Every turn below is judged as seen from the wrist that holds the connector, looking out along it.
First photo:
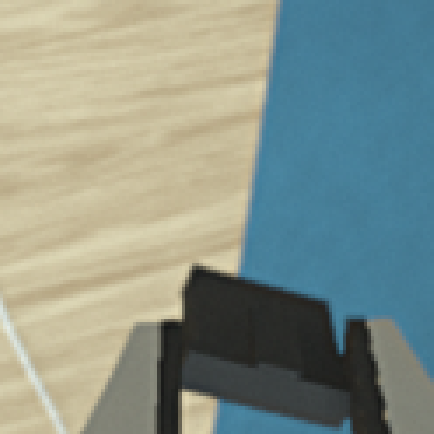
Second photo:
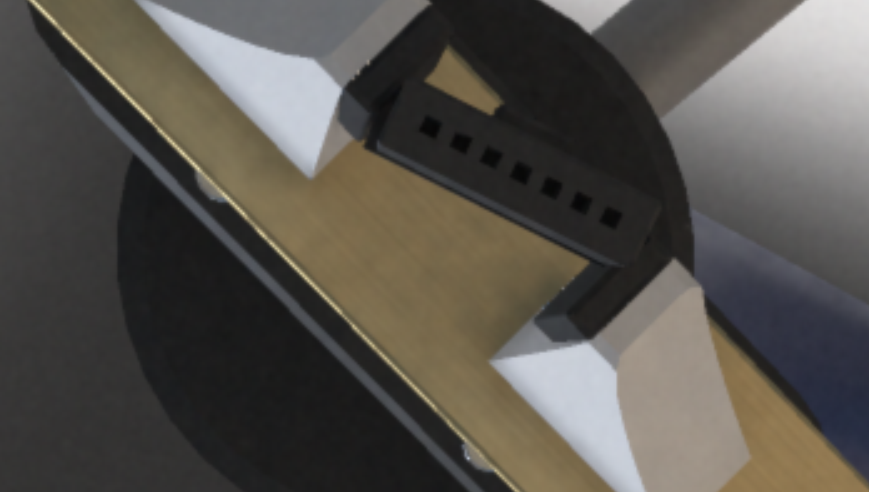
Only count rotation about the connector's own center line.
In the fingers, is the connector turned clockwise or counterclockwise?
clockwise
